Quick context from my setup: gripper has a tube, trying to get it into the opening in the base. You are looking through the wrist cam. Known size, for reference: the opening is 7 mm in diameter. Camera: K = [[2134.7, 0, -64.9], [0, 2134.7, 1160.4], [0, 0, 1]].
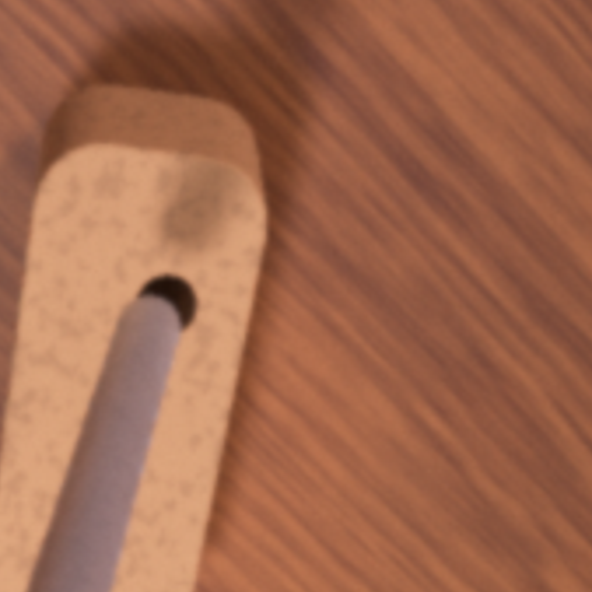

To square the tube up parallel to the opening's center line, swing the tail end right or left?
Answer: right
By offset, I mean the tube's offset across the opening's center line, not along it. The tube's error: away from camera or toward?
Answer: Toward the camera.
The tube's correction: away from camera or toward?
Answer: Away from the camera.
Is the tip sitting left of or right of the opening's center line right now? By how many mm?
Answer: 2.0 mm left
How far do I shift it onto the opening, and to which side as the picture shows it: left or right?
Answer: 2.0 mm to the right
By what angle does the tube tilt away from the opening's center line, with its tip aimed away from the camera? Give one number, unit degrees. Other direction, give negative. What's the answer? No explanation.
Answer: 1.4
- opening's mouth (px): (166,306)
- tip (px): (148,329)
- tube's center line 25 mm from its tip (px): (121,417)
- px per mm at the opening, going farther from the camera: 9.0
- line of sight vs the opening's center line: 19.1°
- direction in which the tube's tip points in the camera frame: [0.18, -0.63, 0.75]
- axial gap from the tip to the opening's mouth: 18.3 mm
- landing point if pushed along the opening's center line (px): (147,270)
